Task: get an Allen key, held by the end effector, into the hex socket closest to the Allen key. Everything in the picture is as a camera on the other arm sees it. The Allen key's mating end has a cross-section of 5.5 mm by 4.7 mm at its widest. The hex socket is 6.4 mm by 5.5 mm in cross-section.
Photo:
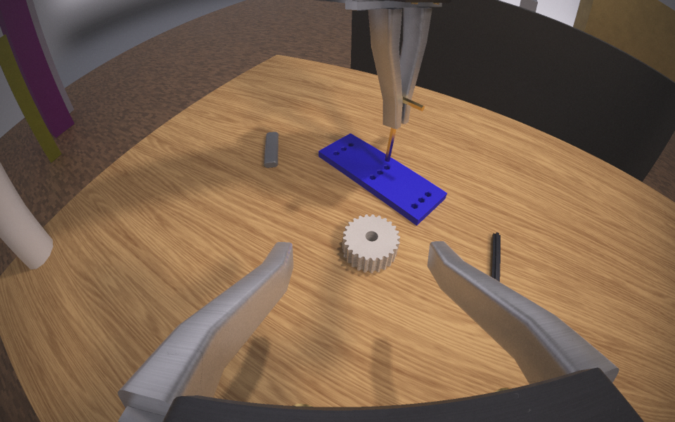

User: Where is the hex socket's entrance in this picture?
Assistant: (386, 167)

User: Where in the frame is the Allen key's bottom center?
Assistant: (387, 160)

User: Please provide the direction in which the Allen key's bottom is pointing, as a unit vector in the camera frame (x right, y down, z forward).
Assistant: [-0.07, 0.70, 0.71]

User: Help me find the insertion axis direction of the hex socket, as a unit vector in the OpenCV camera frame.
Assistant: [0.00, 0.66, 0.75]

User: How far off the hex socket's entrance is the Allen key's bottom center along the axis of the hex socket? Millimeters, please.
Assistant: 8.1 mm

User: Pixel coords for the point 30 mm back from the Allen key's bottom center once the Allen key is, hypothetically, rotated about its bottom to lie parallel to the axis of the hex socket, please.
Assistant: (390, 134)

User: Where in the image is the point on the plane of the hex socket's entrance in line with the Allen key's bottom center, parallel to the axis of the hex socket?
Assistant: (386, 167)

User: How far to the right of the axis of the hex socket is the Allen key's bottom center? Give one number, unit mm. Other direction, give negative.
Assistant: -0.6

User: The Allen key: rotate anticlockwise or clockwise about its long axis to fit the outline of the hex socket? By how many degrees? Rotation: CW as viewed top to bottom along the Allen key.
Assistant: Can't tell exactly from this view: probably between 32 deg clockwise and 31 deg anticlockwise. I'd look again from closer, or from another side.
